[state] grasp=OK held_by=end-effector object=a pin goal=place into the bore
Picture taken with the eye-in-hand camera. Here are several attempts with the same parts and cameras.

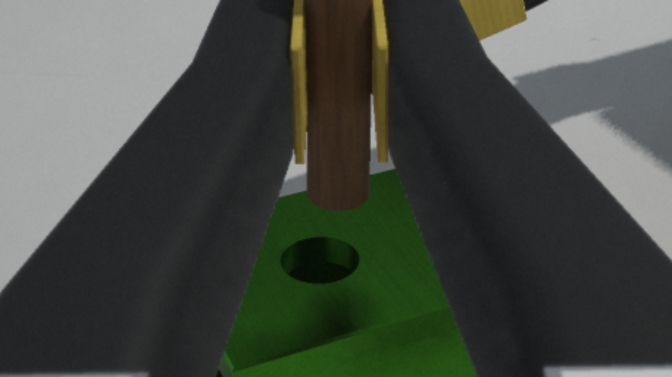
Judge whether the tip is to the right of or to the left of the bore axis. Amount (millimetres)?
Right, 3 mm

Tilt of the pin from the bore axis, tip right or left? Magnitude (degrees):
Left, 1 degree

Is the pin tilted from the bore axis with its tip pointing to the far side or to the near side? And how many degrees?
Far side, 3 degrees

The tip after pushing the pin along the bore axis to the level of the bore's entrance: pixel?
(339, 258)

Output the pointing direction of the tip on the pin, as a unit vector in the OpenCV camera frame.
[0.00, 0.90, 0.43]

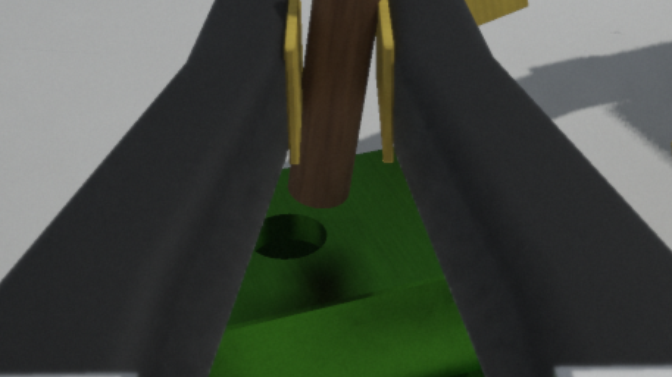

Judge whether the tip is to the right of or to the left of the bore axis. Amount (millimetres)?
Right, 5 mm

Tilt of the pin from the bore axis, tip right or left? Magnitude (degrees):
Left, 8 degrees

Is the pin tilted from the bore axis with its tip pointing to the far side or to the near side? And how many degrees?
Far side, 7 degrees

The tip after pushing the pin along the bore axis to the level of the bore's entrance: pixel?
(319, 230)

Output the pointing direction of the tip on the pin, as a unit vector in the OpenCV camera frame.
[-0.12, 0.87, 0.48]
